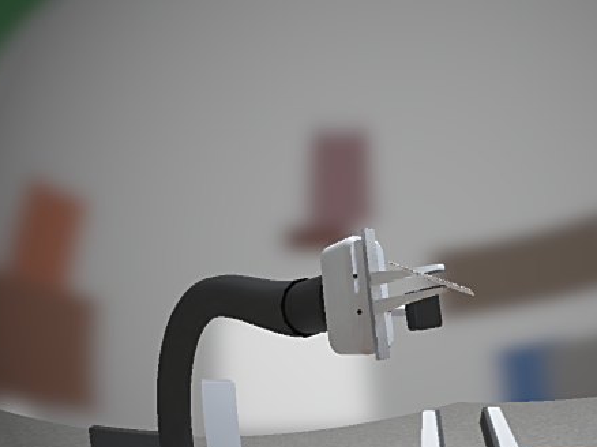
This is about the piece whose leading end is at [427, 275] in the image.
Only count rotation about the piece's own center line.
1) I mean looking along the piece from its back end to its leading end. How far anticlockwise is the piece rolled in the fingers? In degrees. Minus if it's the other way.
28
